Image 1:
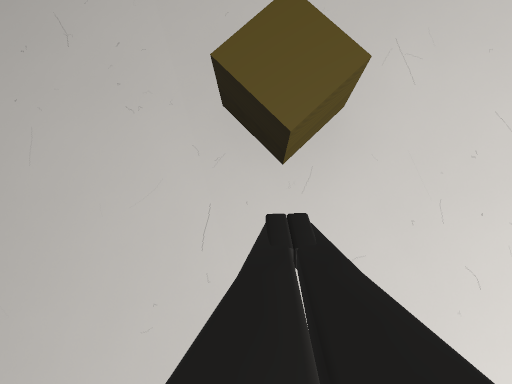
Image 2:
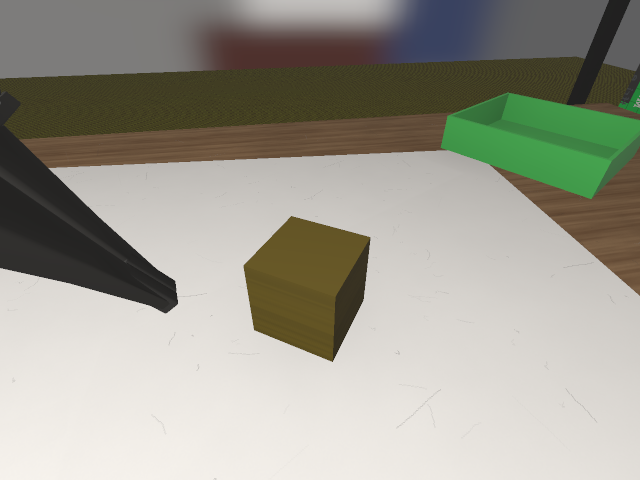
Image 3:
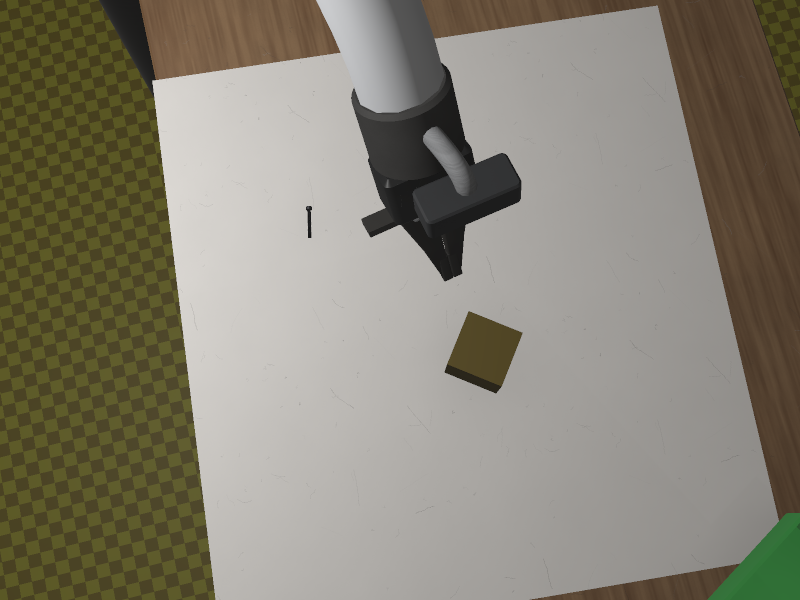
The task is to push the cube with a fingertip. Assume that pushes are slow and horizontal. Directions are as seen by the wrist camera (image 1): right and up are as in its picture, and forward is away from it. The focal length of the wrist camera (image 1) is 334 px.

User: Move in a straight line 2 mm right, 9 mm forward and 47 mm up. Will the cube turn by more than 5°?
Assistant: No.

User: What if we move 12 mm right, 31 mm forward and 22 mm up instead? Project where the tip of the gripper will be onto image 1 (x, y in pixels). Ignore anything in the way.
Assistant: (306, 168)

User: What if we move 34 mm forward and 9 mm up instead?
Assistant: (279, 196)

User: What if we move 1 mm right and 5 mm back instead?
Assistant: (292, 223)

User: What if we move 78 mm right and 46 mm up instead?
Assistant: (499, 97)

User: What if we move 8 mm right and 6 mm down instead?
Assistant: (307, 237)
